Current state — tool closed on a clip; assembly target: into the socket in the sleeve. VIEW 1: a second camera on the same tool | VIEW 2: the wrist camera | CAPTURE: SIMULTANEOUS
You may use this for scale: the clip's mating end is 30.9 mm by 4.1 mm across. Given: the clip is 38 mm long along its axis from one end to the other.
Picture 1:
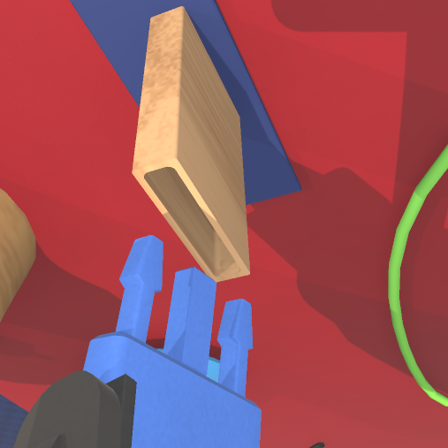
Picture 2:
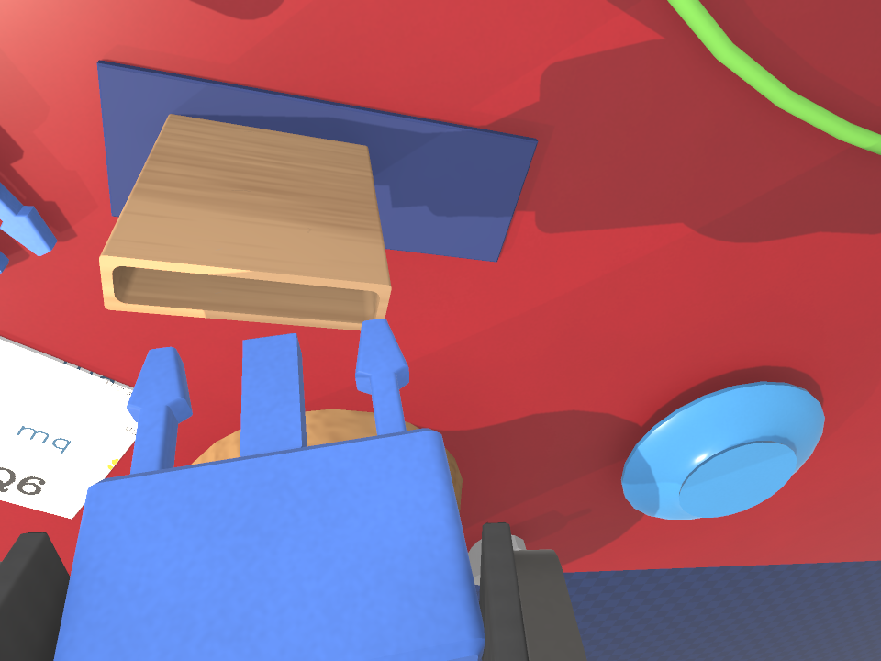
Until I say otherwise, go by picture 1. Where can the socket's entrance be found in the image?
(196, 227)
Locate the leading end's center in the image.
(196, 274)
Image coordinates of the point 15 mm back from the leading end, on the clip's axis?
(185, 363)
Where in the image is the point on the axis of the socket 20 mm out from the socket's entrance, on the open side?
(195, 332)
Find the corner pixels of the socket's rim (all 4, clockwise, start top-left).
(141, 174), (172, 164), (242, 272), (216, 278)
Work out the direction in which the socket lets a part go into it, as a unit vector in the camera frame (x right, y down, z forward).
[0.00, -0.68, 0.73]
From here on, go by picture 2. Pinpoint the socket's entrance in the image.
(252, 297)
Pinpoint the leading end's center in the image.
(273, 344)
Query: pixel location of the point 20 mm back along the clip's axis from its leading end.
(275, 496)
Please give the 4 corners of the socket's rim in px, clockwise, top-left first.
(111, 264), (381, 292), (374, 324), (115, 302)
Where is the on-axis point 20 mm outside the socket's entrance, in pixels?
(238, 411)
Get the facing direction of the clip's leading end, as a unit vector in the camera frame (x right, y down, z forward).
[-0.19, -0.74, 0.64]
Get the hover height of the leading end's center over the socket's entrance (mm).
7.6
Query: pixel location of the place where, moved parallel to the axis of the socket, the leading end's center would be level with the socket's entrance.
(276, 306)
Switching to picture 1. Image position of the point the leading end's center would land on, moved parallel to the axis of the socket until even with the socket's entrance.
(197, 238)
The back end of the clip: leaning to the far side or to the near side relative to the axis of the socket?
Far side
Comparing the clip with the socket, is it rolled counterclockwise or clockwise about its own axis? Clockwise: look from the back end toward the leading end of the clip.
Counterclockwise
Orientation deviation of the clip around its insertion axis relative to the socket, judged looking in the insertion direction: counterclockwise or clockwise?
counterclockwise
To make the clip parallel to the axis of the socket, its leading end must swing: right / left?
Left
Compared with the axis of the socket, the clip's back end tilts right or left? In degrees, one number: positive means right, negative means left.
-6
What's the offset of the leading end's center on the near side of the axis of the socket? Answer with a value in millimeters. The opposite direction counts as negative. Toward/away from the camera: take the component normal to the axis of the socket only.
-3.2
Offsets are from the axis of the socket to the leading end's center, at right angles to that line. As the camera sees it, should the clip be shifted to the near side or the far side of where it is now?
the near side
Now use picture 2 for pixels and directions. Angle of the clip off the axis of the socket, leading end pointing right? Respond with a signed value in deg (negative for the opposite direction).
-4
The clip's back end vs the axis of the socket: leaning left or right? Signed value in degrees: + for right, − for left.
4
